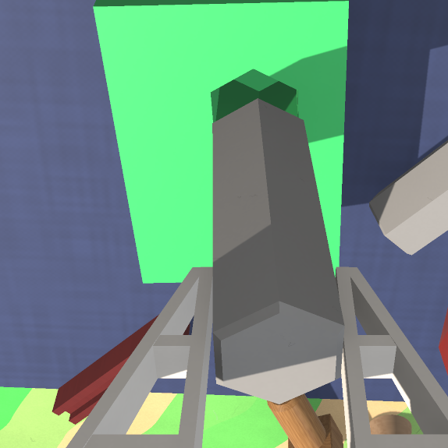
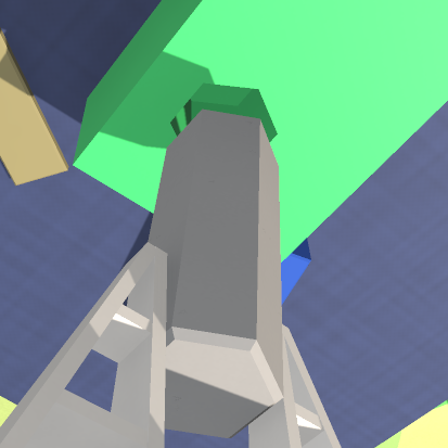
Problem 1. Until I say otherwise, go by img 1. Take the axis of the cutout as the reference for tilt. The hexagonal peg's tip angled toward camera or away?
away
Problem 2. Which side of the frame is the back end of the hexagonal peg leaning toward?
Right
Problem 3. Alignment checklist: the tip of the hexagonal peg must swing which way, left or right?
right
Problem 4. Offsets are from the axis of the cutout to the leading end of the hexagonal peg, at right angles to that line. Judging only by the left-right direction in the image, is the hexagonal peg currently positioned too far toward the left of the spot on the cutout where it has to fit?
No
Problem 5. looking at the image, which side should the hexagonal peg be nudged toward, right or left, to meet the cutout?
left
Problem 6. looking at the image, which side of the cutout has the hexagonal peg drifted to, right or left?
right
